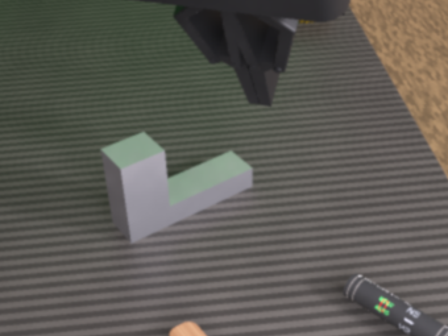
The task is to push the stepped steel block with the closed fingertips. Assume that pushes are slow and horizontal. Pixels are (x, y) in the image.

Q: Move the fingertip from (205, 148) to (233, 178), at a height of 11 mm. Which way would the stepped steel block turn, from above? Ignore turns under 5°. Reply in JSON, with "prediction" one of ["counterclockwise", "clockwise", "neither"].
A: {"prediction": "clockwise"}
